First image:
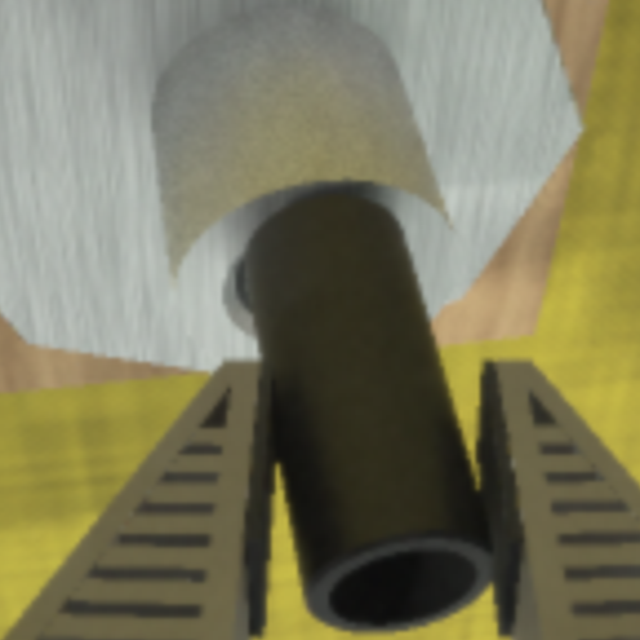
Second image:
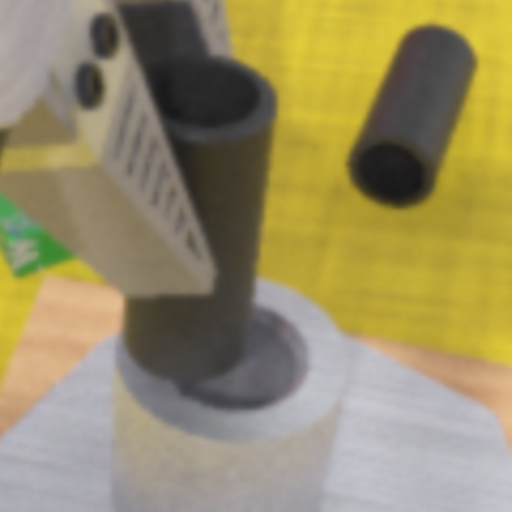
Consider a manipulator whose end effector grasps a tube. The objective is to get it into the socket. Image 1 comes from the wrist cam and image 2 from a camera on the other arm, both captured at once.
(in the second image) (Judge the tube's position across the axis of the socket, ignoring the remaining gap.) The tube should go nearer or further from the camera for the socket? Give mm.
Nearer, 1.2 mm.
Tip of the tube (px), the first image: [325, 254]
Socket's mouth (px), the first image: [318, 285]
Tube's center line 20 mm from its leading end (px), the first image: [353, 378]
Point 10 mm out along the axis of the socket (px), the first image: [332, 344]
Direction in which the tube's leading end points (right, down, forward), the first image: [-0.18, -0.71, 0.69]
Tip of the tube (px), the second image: [185, 335]
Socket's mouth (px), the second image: [232, 354]
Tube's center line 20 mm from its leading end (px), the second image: [192, 243]
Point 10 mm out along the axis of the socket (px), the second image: [237, 309]
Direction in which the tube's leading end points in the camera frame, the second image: [-0.09, 0.61, 0.78]
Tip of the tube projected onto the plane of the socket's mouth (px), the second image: [185, 343]
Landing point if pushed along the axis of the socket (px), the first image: [322, 243]
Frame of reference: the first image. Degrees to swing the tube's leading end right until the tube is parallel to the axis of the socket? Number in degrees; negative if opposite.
0
